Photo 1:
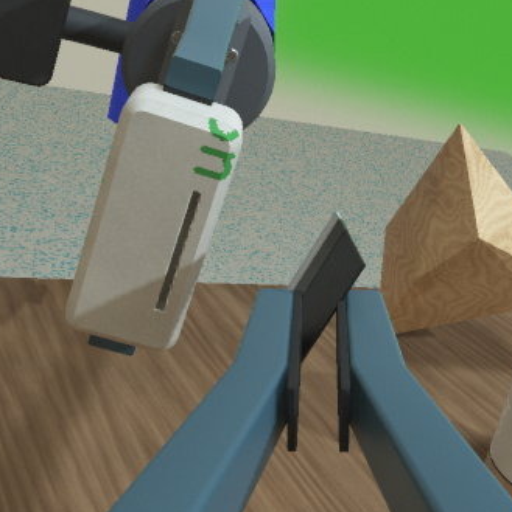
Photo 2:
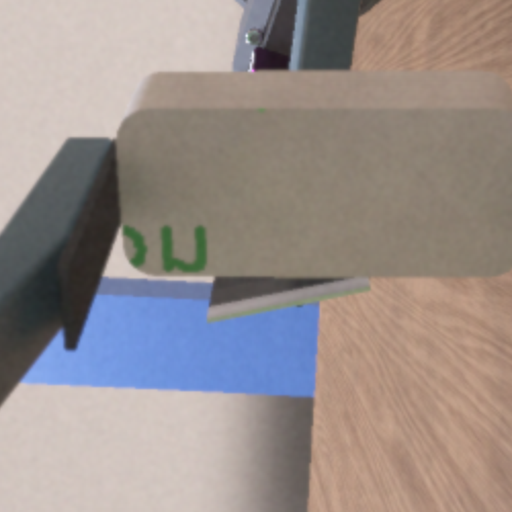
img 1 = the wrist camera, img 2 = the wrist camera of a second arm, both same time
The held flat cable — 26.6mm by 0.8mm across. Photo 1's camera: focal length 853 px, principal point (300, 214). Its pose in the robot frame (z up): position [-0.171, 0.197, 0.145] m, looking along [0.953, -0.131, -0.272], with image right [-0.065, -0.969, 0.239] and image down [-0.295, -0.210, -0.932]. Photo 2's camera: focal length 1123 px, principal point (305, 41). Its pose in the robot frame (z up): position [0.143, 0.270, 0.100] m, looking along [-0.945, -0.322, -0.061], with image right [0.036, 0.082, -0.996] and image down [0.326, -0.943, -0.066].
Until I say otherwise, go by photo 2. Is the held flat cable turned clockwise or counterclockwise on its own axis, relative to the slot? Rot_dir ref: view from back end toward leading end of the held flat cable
clockwise

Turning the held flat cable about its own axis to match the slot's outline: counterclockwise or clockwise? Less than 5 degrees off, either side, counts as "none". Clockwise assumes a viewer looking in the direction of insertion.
counterclockwise

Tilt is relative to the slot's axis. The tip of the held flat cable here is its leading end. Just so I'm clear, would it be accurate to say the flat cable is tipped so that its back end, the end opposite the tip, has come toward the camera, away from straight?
No

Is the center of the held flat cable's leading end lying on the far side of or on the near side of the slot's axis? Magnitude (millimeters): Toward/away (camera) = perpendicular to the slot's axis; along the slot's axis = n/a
far side, 24 mm

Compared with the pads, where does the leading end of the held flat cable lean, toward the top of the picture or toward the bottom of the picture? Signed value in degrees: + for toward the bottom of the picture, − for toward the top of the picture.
-10

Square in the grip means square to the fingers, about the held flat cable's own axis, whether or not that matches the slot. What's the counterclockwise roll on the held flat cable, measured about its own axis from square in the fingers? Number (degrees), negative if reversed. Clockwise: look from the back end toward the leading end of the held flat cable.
-31

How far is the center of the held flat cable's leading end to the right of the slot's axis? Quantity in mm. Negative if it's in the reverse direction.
-7

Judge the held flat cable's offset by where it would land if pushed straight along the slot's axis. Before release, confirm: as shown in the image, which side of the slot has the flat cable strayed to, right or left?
Left
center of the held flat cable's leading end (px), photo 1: (302, 266)
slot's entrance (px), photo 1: (177, 252)
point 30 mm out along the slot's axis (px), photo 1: (163, 319)
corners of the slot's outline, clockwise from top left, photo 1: (192, 191), (201, 193), (163, 311), (155, 309)
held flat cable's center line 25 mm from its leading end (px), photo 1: (323, 325)
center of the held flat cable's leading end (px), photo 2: (288, 304)
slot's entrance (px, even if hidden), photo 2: (336, 185)
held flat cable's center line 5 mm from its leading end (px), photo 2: (288, 290)
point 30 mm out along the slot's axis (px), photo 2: (334, 108)
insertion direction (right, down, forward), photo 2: [-0.01, 0.32, -0.95]
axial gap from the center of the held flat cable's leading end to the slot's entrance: 6 mm
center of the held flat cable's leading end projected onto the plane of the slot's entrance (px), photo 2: (287, 327)
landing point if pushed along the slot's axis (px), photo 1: (300, 254)
